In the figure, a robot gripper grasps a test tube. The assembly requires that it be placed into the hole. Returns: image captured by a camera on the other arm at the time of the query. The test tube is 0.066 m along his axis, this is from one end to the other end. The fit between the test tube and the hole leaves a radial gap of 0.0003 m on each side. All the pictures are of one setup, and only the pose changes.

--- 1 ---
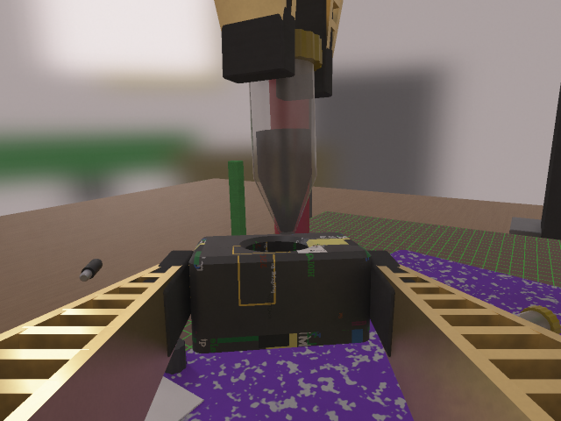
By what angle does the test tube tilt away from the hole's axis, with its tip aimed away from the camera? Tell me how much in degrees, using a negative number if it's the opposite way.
0
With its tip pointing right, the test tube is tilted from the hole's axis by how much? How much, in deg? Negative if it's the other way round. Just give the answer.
2
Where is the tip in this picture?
(287, 233)
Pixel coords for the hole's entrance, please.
(276, 243)
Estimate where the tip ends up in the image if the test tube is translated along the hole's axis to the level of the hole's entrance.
(287, 242)
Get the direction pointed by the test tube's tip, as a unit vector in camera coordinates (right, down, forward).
[0.04, 0.99, 0.13]

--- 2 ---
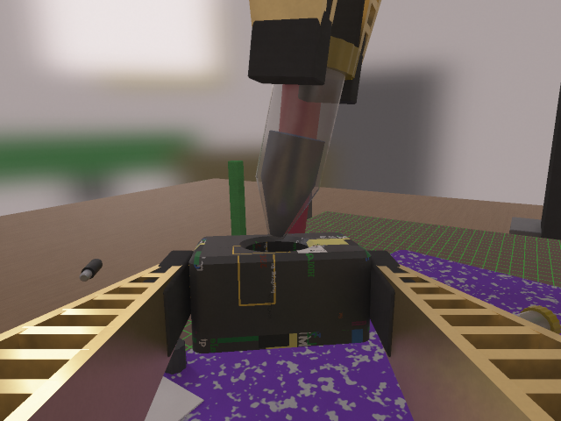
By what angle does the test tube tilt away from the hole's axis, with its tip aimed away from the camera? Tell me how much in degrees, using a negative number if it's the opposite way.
7
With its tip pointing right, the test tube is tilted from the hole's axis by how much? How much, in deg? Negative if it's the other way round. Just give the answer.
-12
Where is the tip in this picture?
(276, 236)
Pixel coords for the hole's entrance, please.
(276, 243)
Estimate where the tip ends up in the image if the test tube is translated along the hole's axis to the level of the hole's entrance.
(276, 243)
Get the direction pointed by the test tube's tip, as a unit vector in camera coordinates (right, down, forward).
[-0.20, 0.95, 0.23]

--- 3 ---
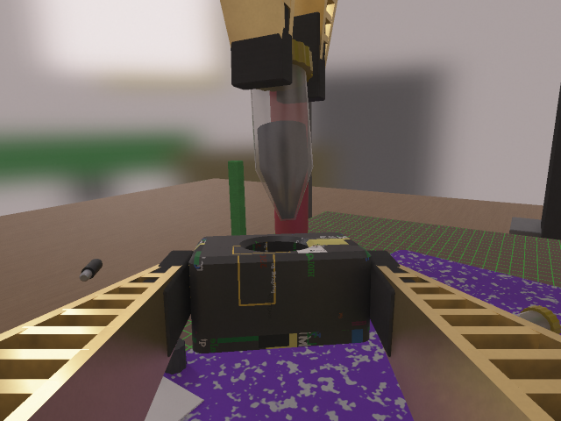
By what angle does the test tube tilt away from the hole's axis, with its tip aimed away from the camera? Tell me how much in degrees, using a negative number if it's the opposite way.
-12
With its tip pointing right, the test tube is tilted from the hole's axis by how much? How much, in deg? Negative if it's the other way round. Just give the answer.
3
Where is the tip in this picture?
(287, 220)
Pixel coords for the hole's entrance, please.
(276, 243)
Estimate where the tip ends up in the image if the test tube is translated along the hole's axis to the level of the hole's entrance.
(288, 237)
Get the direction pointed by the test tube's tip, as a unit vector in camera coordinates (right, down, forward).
[0.07, 0.99, -0.09]

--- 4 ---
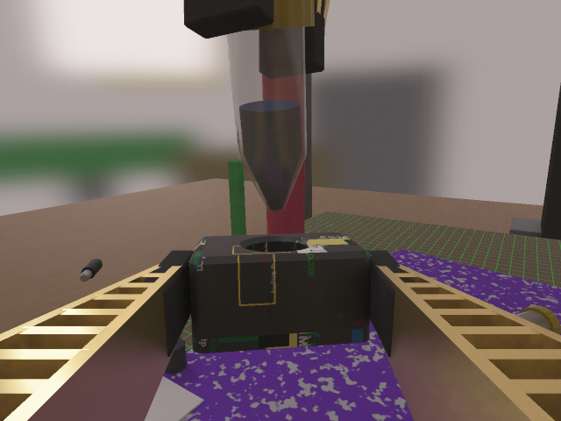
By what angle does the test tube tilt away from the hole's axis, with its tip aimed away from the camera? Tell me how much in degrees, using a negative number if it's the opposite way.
19
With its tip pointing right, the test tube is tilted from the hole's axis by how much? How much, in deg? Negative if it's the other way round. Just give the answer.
3
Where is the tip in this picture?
(276, 209)
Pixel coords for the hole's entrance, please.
(276, 243)
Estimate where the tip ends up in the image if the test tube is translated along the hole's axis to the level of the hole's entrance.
(276, 243)
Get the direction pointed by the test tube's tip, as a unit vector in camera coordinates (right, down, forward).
[0.05, 0.90, 0.44]

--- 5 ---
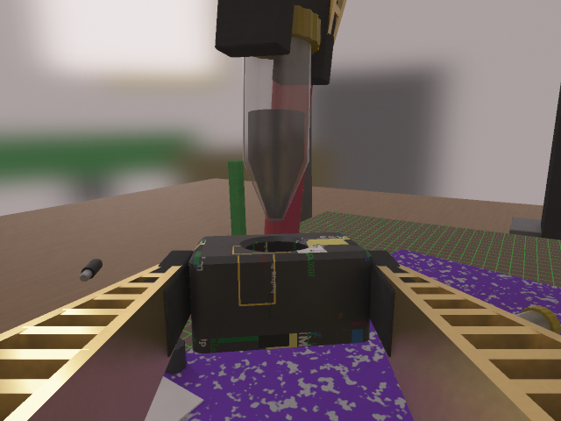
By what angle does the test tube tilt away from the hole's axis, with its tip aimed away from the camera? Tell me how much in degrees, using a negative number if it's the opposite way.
0
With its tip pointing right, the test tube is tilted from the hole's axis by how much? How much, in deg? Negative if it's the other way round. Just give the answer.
-1
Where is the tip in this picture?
(275, 219)
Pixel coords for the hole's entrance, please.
(276, 243)
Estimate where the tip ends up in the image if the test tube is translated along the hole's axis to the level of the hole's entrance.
(275, 244)
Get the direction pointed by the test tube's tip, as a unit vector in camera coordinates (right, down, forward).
[-0.01, 0.99, 0.12]

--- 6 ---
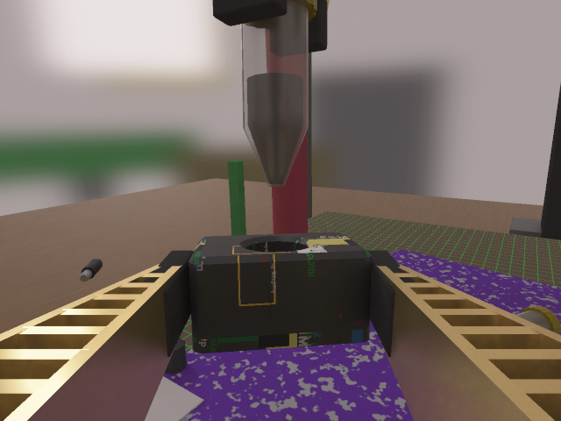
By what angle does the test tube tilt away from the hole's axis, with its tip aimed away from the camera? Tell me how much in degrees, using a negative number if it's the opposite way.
0
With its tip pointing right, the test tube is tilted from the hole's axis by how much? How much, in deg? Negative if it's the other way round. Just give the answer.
0
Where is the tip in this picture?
(276, 186)
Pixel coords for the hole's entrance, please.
(276, 243)
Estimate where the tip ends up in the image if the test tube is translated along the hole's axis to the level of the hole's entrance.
(276, 243)
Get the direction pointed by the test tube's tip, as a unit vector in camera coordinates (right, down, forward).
[0.01, 0.99, 0.12]

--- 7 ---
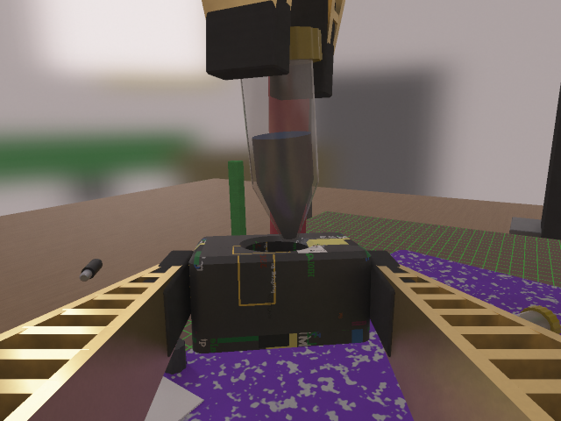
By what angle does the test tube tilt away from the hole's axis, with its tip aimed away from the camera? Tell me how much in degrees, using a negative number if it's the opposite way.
11
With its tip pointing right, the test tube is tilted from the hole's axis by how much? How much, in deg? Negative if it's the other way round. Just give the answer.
4
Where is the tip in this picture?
(289, 238)
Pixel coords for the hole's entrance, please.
(276, 243)
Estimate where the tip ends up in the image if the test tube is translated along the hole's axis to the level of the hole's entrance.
(289, 244)
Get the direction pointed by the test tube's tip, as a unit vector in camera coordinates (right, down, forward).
[0.08, 0.95, 0.30]

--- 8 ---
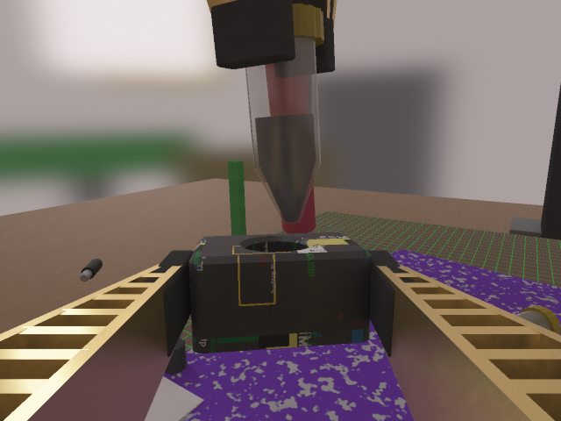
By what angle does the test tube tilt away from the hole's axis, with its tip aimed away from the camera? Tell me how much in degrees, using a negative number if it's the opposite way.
7
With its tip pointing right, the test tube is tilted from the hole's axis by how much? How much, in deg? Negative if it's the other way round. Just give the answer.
4
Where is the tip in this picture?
(291, 222)
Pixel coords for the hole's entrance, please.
(276, 243)
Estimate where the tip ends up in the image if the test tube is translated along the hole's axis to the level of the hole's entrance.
(291, 244)
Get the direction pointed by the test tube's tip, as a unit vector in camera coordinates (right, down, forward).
[0.08, 0.97, 0.24]
